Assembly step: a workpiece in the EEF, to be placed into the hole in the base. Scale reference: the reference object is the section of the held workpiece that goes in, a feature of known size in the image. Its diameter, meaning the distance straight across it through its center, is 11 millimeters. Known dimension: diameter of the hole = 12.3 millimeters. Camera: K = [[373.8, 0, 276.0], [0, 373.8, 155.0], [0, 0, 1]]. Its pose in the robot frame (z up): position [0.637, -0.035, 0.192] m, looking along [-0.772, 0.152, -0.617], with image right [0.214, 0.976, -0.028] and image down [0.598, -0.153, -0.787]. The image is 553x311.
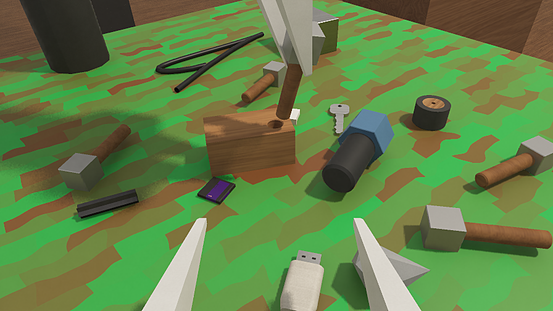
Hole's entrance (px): [275, 123]
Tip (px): [282, 115]
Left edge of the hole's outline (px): [267, 123]
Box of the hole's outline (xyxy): [267, 119, 282, 128]
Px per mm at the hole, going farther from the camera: 0.7
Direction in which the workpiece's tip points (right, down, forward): [-0.20, 0.69, 0.69]
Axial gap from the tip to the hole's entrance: 11 mm
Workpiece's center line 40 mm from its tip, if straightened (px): [281, 65]
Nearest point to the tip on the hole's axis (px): [274, 111]
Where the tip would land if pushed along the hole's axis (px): [282, 127]

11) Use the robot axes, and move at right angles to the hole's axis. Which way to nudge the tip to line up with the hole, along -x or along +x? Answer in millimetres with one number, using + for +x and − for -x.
-7

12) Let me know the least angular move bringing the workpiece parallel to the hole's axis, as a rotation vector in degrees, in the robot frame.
[11, -9, 0]

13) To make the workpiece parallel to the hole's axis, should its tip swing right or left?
Right

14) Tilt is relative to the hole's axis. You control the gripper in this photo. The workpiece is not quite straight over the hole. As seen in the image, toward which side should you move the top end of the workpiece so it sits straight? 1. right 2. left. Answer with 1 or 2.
2

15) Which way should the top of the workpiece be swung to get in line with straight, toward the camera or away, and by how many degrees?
Away from the camera, 7°

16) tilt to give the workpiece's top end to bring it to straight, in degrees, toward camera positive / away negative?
-7°

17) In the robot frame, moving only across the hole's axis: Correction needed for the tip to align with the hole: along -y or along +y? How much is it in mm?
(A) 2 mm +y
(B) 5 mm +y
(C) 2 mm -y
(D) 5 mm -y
D

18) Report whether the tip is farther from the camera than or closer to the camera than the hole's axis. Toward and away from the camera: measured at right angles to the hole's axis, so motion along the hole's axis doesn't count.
Closer

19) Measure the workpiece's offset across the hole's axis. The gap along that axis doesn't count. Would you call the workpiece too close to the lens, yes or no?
Yes
